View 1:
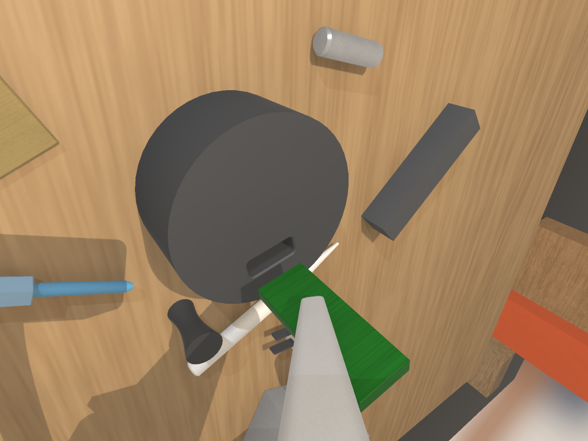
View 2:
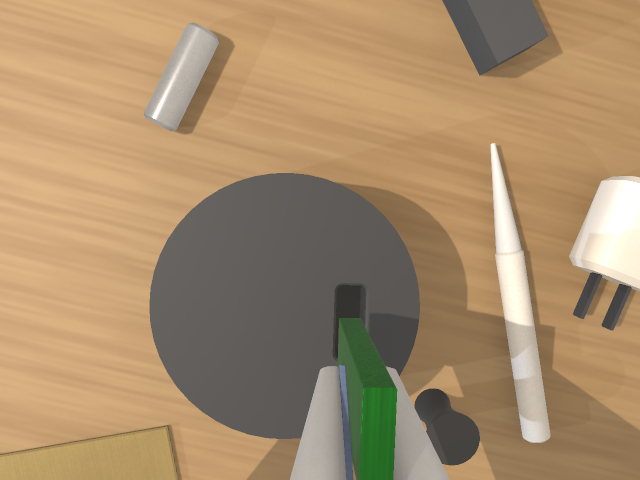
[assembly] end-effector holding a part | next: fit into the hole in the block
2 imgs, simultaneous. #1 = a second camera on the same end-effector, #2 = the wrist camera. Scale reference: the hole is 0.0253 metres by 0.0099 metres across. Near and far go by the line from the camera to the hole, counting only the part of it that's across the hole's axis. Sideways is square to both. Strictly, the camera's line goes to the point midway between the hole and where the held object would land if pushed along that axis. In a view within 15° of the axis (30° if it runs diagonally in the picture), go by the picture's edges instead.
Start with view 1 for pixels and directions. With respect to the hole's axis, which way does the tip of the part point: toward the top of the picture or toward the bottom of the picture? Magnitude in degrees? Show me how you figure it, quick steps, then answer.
Tip at (281, 280)
50 mm back along its center line: (364, 364)
If it were straight, that would be at (364, 362)
The difference has a component of 1.7 px toward the bottom of the picture
At about 3.04 px/mm, that's 1.7 / 3.04 = 0.6 mm
Its tail end leans asin(0.6 / 50) = 1° that way, so its tip points toward the top of the picture
Answer: up, 1°
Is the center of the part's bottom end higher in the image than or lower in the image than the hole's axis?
lower
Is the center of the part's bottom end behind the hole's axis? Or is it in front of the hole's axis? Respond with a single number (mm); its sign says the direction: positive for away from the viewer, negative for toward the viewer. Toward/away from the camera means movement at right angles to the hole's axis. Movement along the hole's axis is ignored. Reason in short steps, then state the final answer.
View 1: tip at (281, 280), hole at (272, 257)
View 2: tip at (348, 353), hole at (350, 323)
Let g be the gap along the axis, d the offset away from view 1's camera, and s the offset downward in view 1
s ≈ 4.5 mm
In view 1 it looks 9.5 mm out along the axis: 0.74 g + 0.68 d - 0.01 s = 9.5
In view 2 it looks -3.8 mm across the axis (right is positive): 1.0 d - 0.01 s = -3.8
Solving: g = 16.3 mm, d = -3.8 mm
Answer: -3.8
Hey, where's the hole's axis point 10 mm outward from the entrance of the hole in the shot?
(284, 269)
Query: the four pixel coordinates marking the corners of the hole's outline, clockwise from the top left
(246, 264), (292, 236), (295, 251), (251, 279)
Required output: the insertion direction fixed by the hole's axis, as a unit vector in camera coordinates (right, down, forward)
[-0.58, -0.44, 0.69]
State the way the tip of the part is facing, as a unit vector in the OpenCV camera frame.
[-0.57, -0.45, 0.68]
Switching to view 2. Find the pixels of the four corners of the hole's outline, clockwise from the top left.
(337, 285), (366, 286), (364, 360), (334, 359)
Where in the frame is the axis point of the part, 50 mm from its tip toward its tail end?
(371, 421)
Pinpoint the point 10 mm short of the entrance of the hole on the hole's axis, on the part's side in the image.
(353, 330)
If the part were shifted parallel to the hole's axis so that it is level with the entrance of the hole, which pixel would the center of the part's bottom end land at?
(344, 339)
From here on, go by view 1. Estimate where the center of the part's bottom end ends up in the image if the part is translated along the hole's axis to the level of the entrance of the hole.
(261, 261)
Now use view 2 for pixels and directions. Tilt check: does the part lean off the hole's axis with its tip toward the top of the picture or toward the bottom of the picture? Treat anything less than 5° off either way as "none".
none
